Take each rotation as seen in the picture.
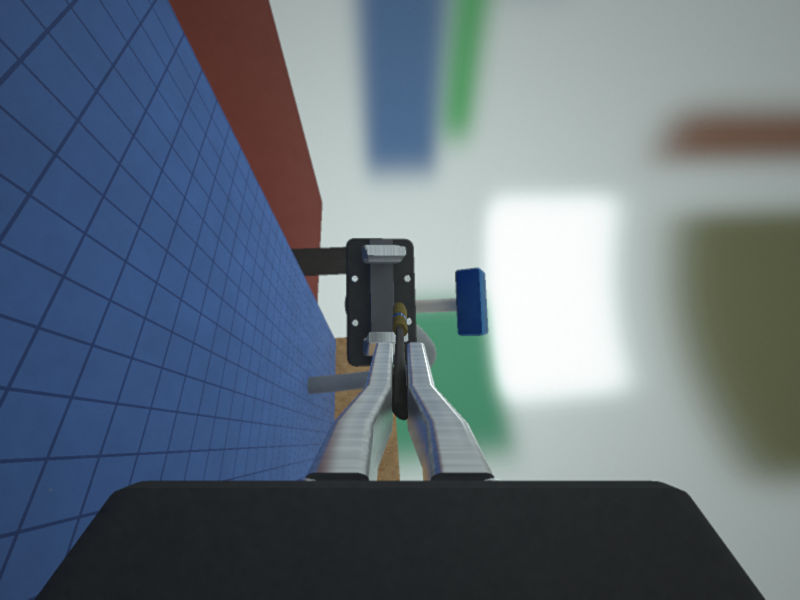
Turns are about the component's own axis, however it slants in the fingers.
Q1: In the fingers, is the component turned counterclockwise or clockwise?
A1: counterclockwise
